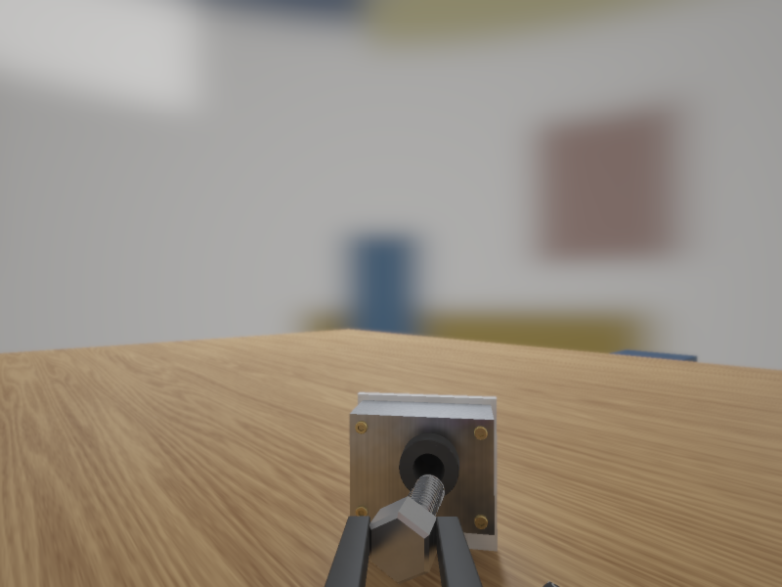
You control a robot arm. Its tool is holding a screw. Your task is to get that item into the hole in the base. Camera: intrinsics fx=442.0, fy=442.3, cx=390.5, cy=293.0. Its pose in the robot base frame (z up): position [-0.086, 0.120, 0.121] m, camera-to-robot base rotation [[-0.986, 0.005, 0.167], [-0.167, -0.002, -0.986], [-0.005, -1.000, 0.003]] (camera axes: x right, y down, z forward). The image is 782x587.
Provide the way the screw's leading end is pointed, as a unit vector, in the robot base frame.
[-0.14, -0.99, 0.00]
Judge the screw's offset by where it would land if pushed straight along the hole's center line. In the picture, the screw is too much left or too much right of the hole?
Too much right
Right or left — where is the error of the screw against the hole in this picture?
Right
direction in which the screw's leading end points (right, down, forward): [0.31, 0.00, 0.95]
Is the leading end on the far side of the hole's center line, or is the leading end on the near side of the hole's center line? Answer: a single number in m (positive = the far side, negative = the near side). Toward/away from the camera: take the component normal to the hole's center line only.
0.0038
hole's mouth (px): (428,469)
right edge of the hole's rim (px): (444,473)
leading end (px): (430,489)
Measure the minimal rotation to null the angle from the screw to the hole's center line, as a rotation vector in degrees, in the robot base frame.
[0, 0, 8]
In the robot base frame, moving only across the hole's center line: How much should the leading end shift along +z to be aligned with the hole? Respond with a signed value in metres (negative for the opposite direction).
0.0041
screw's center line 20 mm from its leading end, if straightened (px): (425,514)
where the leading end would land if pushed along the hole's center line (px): (431,479)
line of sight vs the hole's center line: 22.0°
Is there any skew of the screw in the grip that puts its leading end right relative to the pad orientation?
yes
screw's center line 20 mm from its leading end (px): (417,513)
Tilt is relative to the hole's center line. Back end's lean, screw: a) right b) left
b
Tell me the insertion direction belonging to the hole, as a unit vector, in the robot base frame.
[0.00, -1.00, 0.00]
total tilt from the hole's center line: 8.3°
